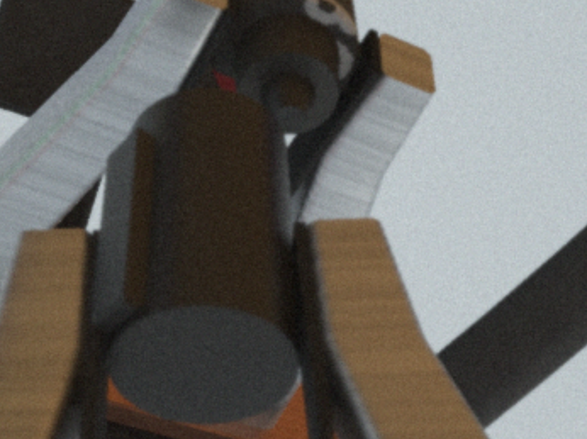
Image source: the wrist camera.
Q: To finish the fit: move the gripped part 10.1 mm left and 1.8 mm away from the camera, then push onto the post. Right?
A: No. That move goes the wrong way. Shift the gripped part 10.1 mm right and 1.8 mm away from the camera. Then push it straight on.
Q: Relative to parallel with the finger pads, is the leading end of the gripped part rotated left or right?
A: right
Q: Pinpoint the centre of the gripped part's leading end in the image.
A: (207, 150)
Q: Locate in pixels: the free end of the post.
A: (289, 120)
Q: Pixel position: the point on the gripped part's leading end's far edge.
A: (210, 208)
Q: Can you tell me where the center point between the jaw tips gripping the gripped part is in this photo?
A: (200, 255)
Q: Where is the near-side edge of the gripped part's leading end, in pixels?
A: (203, 86)
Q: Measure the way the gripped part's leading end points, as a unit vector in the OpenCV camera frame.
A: [0.01, -0.74, 0.67]
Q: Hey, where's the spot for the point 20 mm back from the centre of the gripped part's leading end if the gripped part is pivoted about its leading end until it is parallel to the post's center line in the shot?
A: (204, 269)
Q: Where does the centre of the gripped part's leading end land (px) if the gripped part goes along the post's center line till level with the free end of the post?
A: (207, 110)
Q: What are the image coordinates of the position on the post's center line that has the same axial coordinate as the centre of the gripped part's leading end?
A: (291, 159)
